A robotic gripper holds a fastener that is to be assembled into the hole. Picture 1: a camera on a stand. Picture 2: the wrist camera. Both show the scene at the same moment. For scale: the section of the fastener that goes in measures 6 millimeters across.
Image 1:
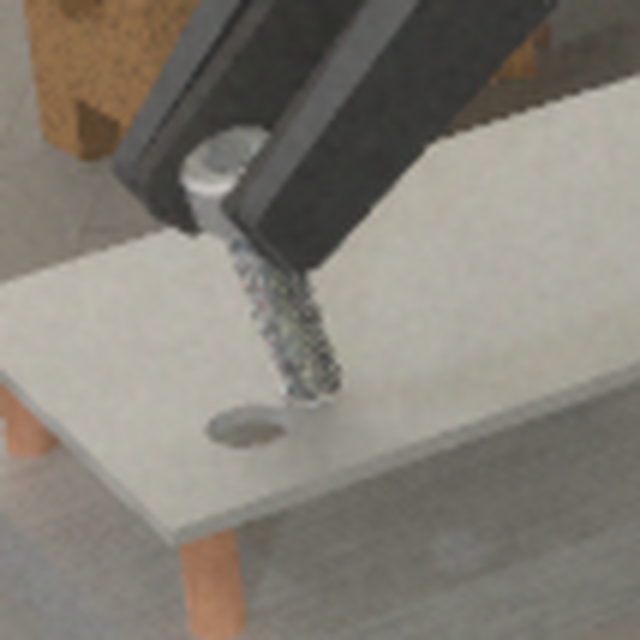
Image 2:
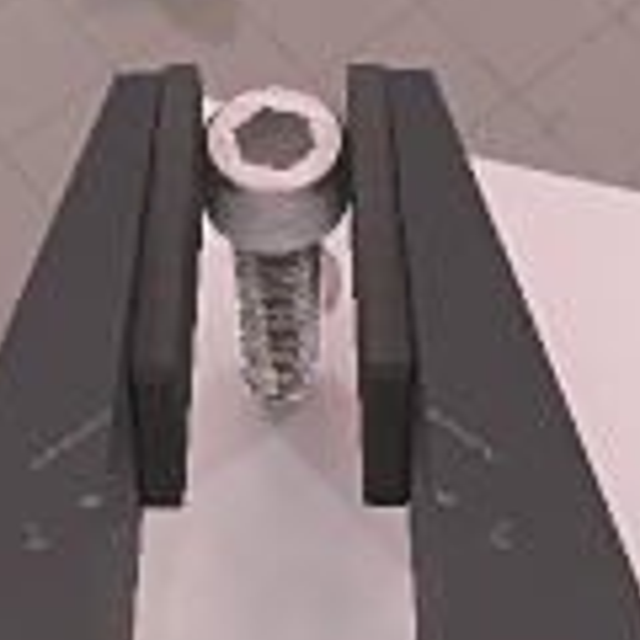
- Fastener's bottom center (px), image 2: (280, 370)
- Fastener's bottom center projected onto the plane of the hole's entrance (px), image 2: (281, 374)

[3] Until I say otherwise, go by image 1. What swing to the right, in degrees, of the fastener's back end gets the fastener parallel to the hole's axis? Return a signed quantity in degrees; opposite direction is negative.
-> +11

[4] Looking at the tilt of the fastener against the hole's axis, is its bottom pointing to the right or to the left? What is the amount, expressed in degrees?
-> 11° right

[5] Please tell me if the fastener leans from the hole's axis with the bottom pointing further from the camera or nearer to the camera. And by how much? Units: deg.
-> 6° further
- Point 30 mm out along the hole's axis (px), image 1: (212, 125)
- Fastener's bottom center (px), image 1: (313, 388)
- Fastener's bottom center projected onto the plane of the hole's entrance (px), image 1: (314, 395)

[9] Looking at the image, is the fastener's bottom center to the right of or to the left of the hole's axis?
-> Right
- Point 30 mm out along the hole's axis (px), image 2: (268, 84)
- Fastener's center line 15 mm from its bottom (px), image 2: (277, 247)
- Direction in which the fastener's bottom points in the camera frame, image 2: [0.00, 0.66, 0.76]
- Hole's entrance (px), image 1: (248, 426)
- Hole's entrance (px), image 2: (291, 281)

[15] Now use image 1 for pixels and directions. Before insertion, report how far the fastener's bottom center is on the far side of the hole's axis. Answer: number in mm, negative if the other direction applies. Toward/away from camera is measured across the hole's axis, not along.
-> +4.0

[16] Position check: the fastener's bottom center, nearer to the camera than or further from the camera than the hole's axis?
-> Further
